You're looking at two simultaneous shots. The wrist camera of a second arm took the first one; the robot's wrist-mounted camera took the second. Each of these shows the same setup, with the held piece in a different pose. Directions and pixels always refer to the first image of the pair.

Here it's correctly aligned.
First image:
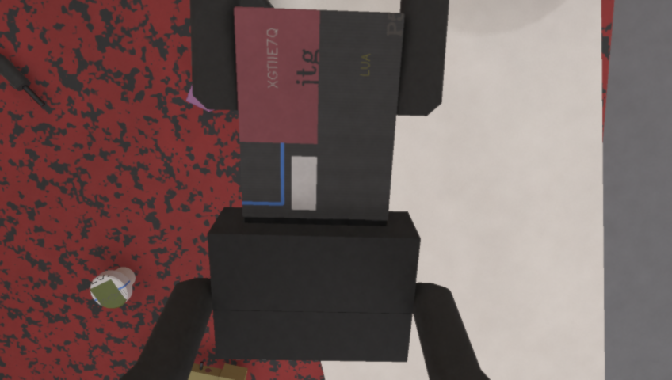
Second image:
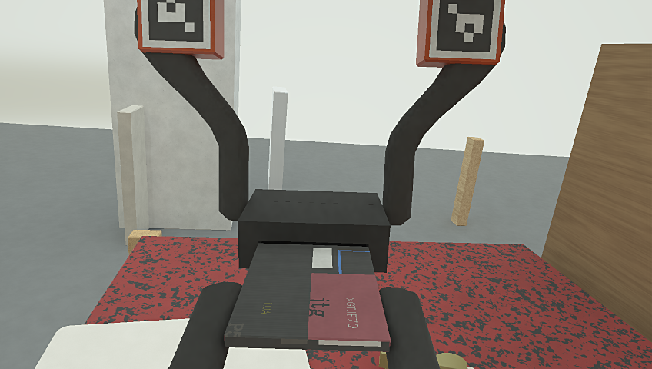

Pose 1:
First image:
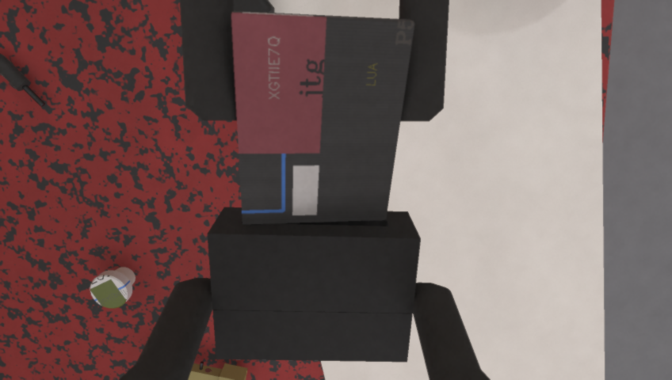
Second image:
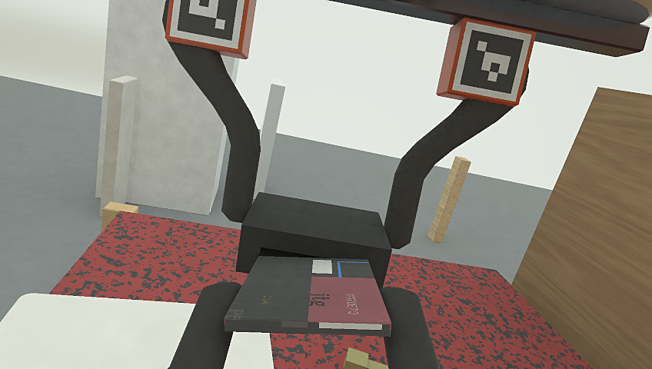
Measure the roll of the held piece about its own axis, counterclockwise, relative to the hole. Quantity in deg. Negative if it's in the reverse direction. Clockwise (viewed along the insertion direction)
8
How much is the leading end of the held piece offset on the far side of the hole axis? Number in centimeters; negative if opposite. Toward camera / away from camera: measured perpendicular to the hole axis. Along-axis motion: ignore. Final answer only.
0.01
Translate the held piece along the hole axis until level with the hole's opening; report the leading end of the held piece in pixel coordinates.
(315, 221)

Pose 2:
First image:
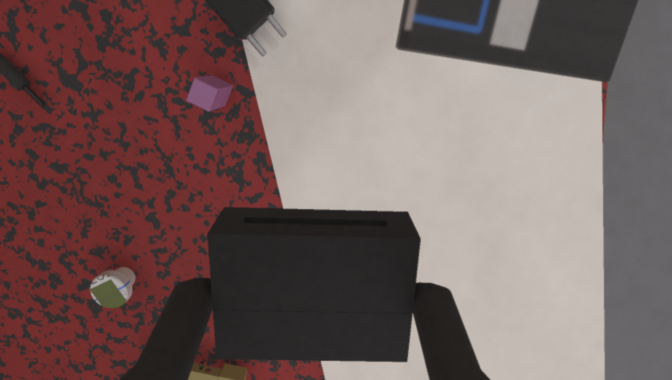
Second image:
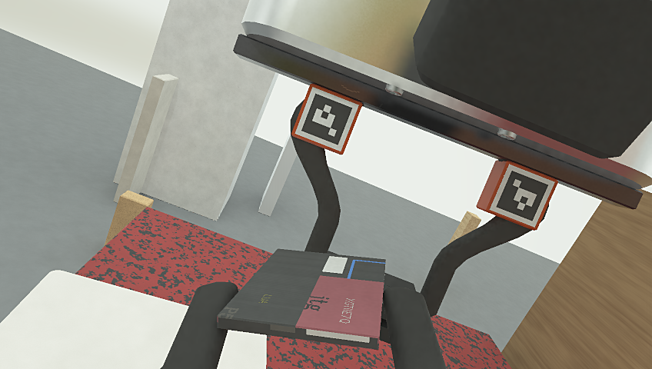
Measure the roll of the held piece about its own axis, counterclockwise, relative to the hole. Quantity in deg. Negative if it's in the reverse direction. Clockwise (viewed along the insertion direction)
19
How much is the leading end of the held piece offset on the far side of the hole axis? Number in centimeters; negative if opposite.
-2.10
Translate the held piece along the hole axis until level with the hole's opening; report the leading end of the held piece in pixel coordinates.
(471, 308)

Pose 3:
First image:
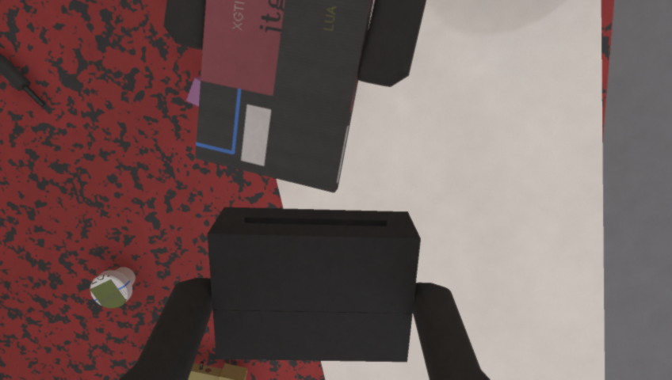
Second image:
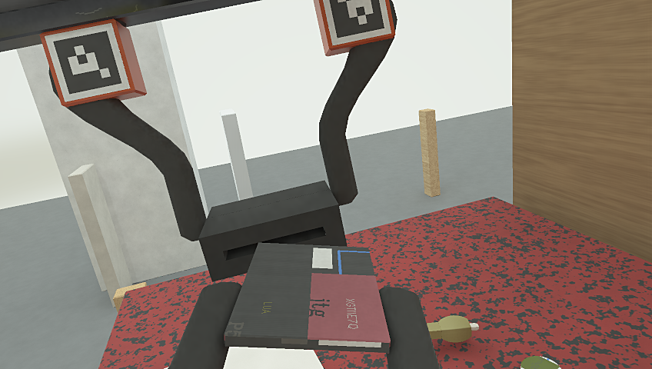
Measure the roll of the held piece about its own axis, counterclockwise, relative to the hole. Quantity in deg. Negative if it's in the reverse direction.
-14
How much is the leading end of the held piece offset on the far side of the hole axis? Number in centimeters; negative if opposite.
0.08
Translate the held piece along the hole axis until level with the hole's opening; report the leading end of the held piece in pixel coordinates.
(266, 220)

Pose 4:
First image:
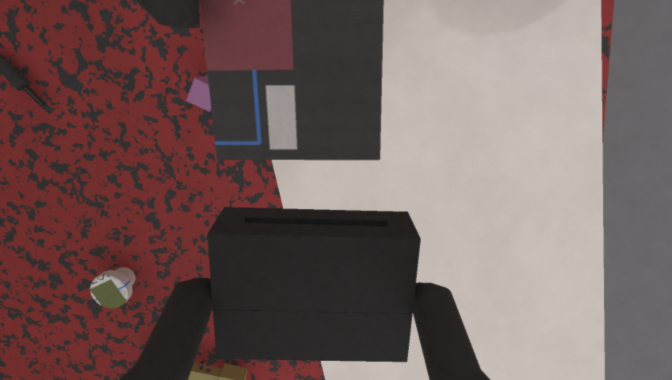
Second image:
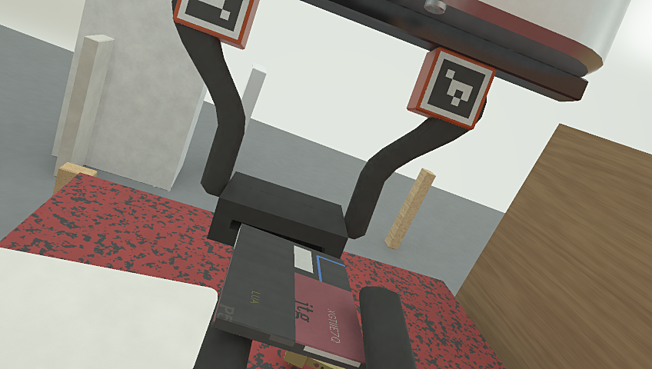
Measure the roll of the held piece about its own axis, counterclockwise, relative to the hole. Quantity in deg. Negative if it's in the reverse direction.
-5
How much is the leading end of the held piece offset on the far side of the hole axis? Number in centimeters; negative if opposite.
-0.48
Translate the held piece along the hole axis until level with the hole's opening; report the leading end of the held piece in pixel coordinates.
(298, 233)

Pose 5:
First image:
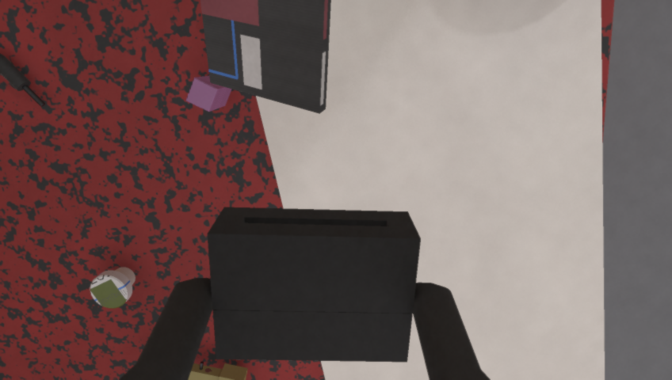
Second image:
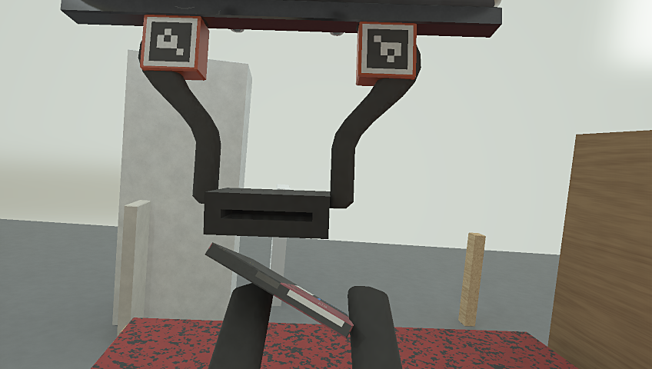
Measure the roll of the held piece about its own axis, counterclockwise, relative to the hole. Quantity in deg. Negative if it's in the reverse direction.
-27
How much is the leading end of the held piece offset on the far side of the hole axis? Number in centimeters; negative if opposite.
1.48
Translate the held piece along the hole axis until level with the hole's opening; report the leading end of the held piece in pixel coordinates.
(267, 192)
